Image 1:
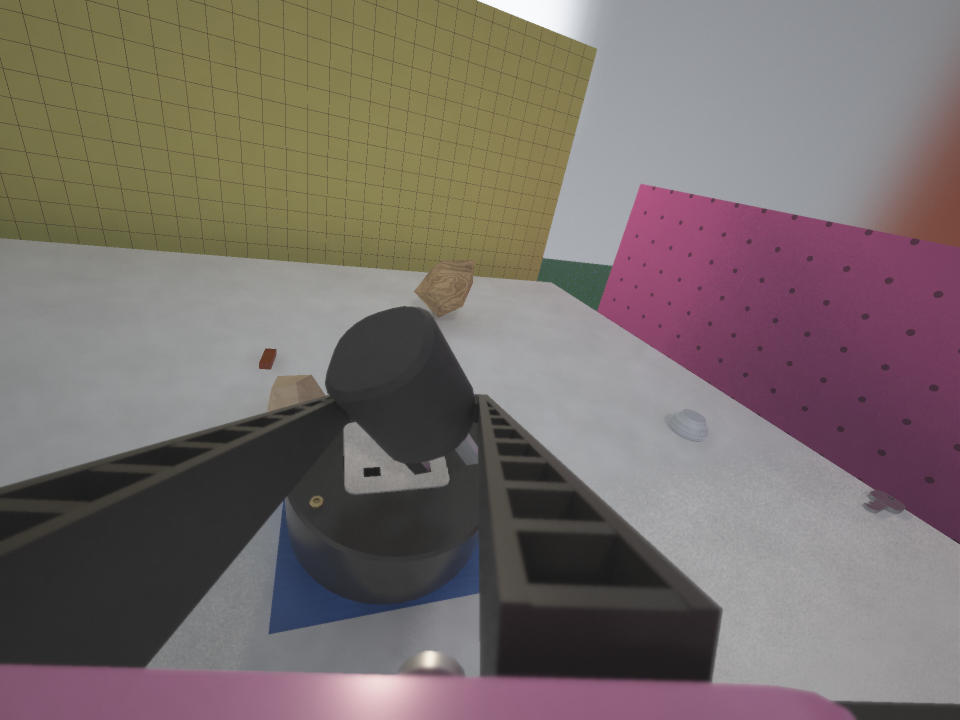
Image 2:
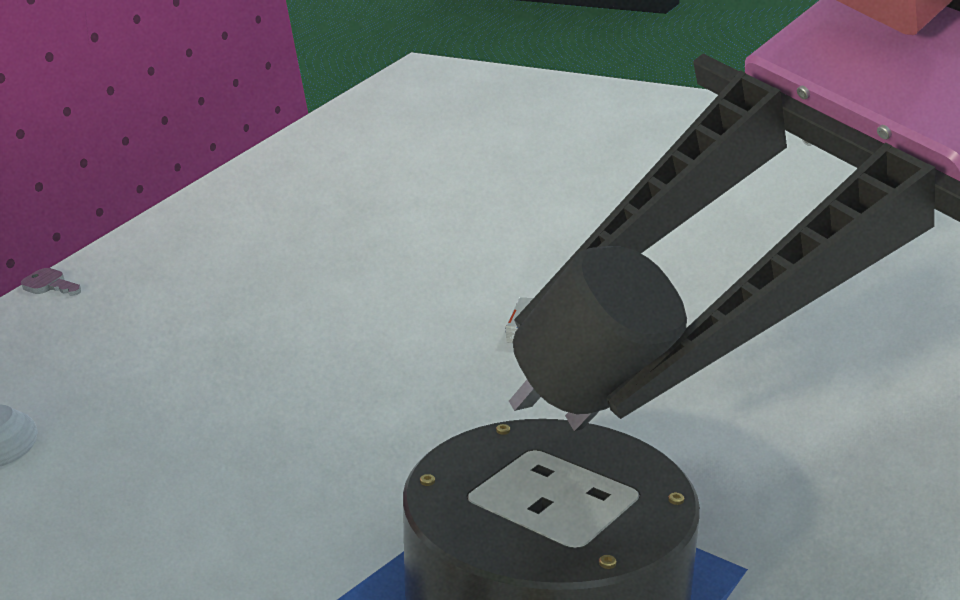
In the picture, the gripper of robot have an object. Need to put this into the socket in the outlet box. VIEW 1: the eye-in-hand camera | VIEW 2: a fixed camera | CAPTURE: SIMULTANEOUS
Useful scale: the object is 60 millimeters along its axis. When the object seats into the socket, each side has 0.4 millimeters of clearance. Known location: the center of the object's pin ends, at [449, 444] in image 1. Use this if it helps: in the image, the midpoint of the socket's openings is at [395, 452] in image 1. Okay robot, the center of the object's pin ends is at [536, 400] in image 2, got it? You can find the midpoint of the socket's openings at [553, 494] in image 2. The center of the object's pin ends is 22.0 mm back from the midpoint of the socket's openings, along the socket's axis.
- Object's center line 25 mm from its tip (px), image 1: [424, 409]
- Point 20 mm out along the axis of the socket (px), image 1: [401, 422]
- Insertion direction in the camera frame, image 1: [-0.25, 0.78, 0.58]
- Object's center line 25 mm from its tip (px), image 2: [574, 357]
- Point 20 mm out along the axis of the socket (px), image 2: [555, 441]
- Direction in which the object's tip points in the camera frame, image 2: [-0.45, 0.61, 0.65]
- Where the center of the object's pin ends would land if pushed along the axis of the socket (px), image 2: [534, 457]
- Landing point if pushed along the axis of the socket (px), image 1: [440, 476]

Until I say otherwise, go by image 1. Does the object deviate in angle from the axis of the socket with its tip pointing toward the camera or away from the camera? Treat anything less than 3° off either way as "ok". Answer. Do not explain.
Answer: Away

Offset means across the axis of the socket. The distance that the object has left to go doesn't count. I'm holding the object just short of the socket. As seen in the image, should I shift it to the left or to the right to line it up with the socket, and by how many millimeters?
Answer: To the left, 21.7 mm

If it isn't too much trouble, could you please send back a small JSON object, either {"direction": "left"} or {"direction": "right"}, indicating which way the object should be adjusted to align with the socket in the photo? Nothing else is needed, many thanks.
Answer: {"direction": "left"}

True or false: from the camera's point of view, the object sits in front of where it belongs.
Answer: True

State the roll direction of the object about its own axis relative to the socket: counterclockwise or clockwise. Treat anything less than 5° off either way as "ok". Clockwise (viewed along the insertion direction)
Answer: Clockwise

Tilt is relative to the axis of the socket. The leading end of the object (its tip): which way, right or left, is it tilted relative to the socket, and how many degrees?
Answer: Right, 32°

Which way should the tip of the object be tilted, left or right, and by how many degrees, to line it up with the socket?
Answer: Left, 32 degrees

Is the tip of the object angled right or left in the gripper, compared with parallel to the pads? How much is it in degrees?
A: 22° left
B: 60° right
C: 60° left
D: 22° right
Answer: D

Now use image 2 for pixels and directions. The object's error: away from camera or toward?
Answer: Away from the camera.

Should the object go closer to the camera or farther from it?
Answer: Closer
